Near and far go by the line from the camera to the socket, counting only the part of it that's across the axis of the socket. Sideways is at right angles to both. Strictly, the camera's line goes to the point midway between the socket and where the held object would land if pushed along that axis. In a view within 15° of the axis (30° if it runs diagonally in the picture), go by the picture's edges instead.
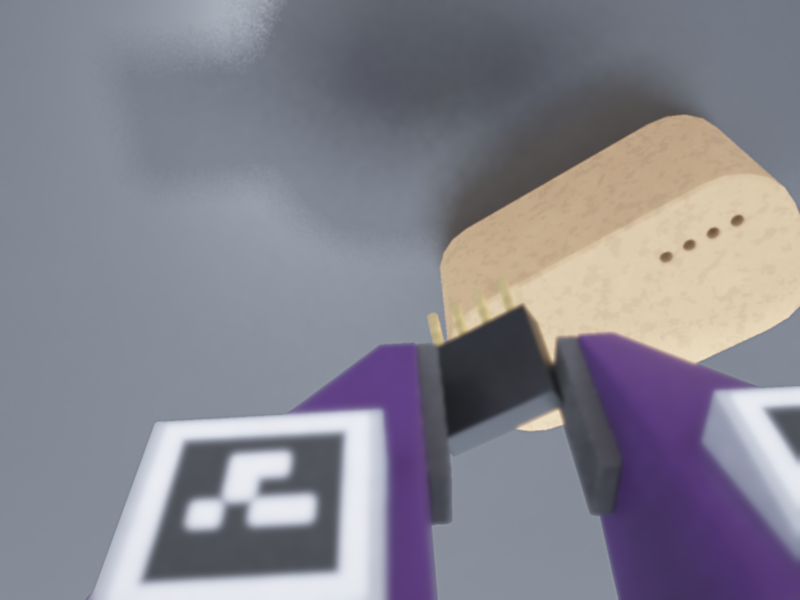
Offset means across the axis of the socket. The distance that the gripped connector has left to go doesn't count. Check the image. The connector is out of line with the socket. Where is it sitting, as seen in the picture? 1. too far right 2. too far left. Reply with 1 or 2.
2
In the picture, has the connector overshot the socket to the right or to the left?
It has overshot to the left.
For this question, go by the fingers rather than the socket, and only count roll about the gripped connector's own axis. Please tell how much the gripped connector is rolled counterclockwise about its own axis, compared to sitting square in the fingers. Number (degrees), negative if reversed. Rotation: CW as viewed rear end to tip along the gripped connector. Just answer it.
29
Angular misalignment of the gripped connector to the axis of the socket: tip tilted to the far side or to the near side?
Near side
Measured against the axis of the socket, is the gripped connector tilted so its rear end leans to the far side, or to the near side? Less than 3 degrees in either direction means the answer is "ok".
Far side
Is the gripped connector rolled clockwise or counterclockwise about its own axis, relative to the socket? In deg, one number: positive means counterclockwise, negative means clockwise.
-1
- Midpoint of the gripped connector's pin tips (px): (466,299)
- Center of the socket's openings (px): (701,239)
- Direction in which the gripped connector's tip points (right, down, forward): [-0.14, -0.71, 0.69]
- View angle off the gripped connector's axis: 47 degrees
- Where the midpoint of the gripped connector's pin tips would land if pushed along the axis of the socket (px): (460,266)
